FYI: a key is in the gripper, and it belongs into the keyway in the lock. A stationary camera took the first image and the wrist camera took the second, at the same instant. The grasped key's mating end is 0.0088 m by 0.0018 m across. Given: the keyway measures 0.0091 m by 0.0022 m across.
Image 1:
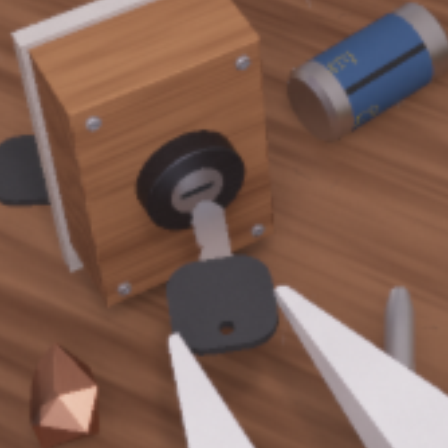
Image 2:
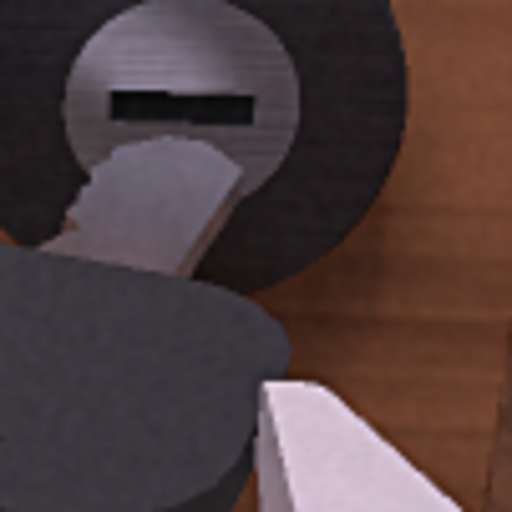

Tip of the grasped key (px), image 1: (204,203)
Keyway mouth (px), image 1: (197,190)
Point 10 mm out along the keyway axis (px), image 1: (214,216)
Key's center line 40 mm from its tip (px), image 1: (226,330)
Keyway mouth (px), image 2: (181,107)
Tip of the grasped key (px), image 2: (185,152)
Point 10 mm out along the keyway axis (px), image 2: (189,168)
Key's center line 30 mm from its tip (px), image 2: (26,371)
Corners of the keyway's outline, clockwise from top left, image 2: (110,89), (255,94), (252,126), (108,121)
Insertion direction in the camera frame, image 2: [0.04, -0.48, 0.88]
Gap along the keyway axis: 4 mm
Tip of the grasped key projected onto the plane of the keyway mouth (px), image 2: (183,130)
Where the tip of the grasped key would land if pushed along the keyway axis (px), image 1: (198,194)
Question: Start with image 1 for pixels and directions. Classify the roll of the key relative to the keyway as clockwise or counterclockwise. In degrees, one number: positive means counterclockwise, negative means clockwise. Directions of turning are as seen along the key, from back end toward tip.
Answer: 0
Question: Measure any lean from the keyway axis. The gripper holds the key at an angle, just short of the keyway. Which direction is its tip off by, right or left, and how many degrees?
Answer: Right, 18 degrees
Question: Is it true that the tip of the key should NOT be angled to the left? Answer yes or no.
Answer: no
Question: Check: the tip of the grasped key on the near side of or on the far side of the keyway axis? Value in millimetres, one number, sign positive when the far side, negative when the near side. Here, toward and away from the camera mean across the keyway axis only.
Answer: 2
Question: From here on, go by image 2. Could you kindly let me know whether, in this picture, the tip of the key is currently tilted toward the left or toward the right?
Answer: The tip is tilted toward the right.
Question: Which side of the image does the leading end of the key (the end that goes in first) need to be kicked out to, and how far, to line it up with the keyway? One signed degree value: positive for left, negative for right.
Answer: 19°
